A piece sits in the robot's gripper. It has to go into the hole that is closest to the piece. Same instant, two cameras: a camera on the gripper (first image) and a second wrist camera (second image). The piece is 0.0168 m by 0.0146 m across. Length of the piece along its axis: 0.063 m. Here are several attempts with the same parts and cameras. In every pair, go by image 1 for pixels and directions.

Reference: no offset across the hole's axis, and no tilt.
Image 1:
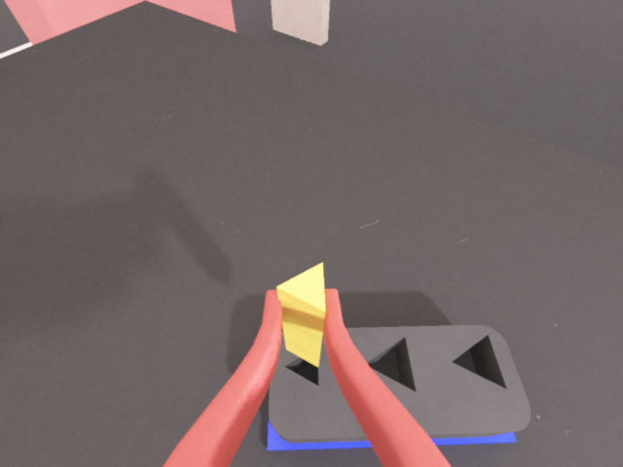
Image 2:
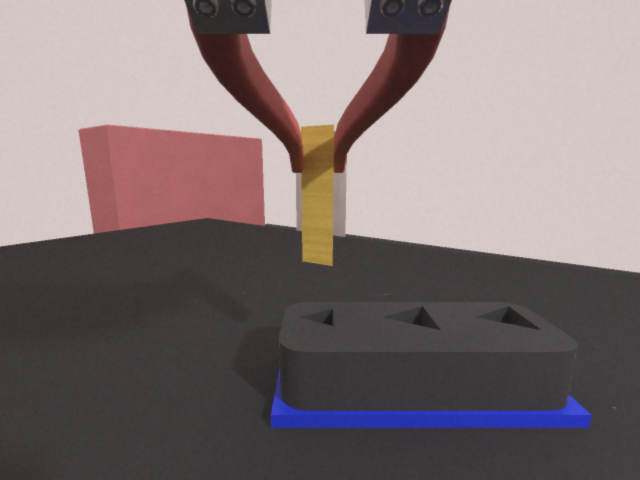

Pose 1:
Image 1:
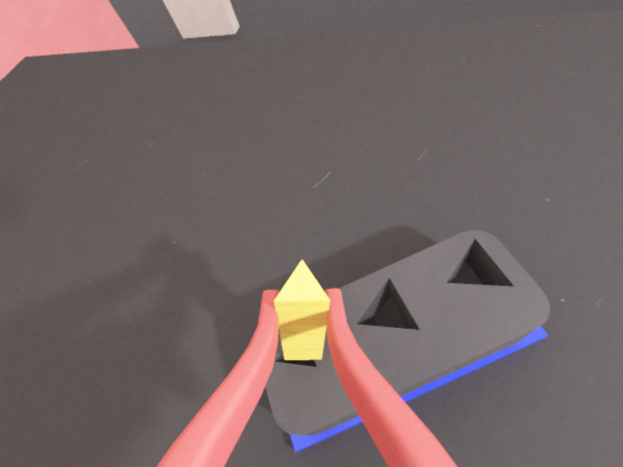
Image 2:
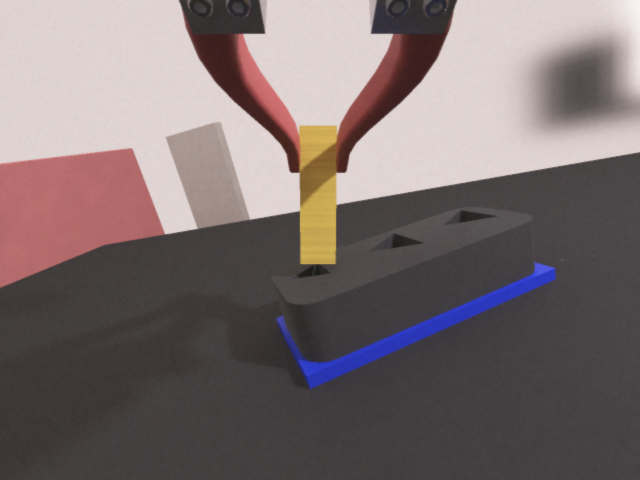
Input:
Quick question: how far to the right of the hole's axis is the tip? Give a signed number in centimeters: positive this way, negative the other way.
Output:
0.4
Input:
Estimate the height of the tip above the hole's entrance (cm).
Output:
0.5

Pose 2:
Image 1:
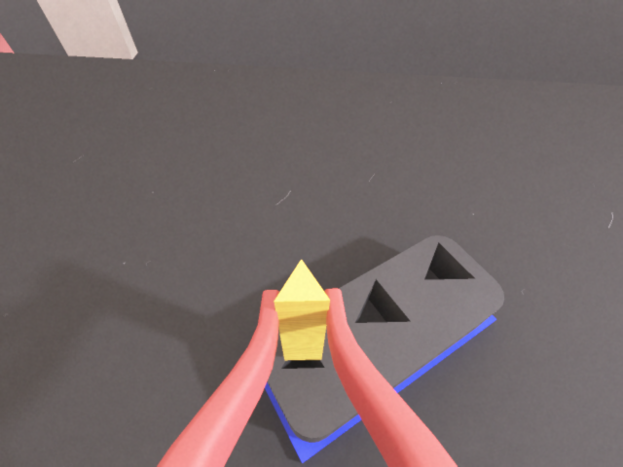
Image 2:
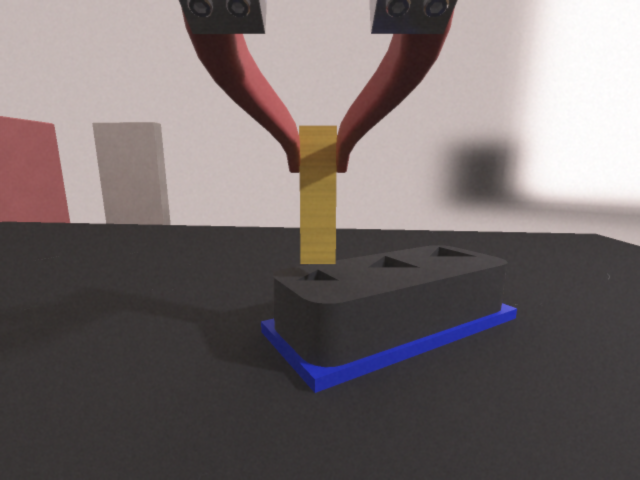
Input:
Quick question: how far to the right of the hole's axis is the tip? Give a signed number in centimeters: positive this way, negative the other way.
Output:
0.0
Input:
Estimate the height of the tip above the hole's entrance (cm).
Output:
0.8

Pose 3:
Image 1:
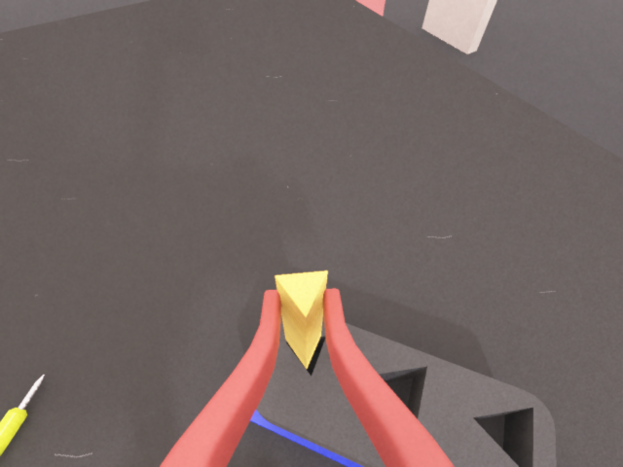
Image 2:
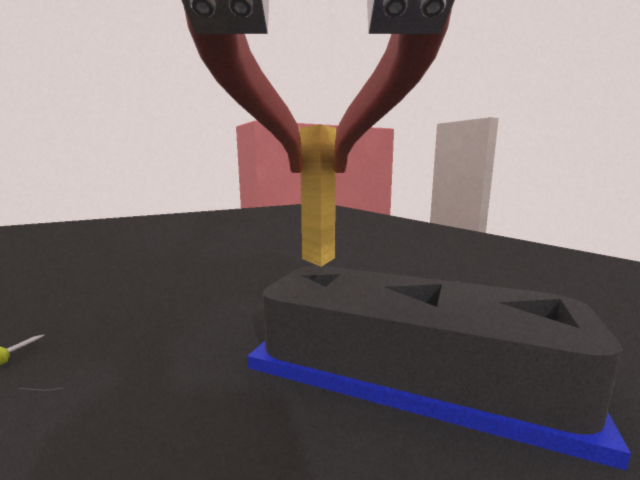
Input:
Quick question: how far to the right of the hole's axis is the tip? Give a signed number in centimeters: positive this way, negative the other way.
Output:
-0.2
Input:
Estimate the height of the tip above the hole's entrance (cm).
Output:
1.0

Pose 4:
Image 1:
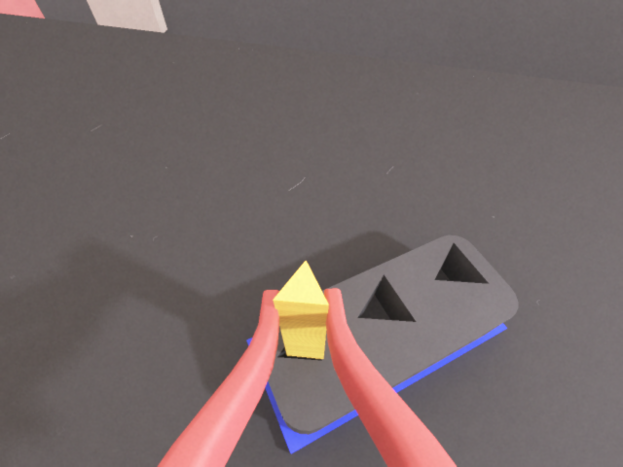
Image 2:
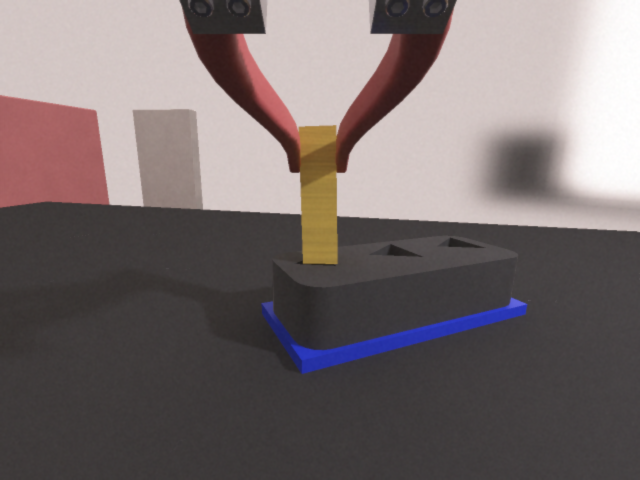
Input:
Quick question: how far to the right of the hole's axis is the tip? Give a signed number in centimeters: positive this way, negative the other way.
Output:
0.3
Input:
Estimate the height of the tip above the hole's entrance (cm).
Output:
0.0

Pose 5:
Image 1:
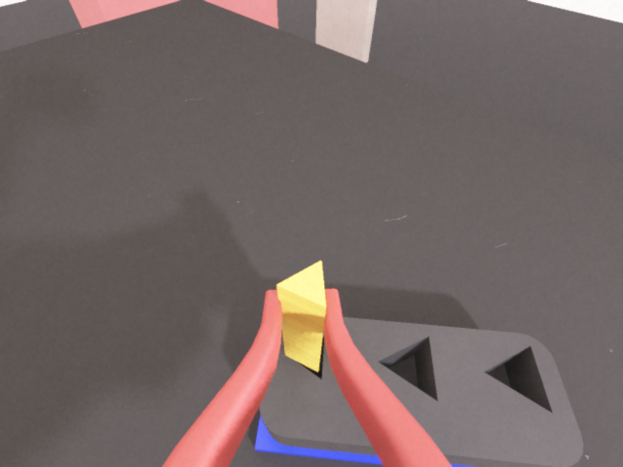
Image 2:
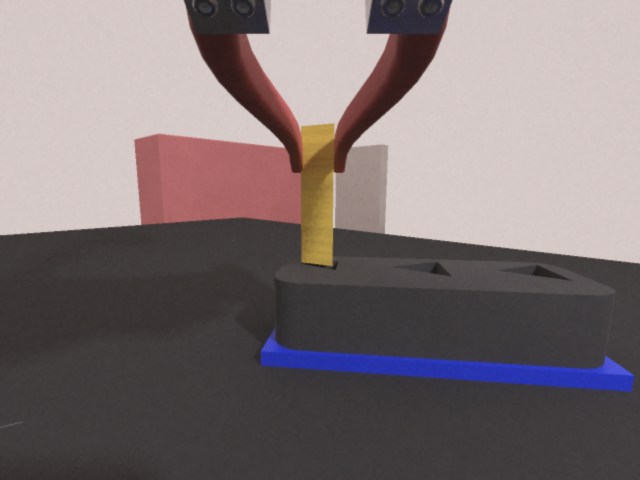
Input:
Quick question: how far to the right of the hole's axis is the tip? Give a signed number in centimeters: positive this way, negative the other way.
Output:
-0.2
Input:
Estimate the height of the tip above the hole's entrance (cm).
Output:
0.1
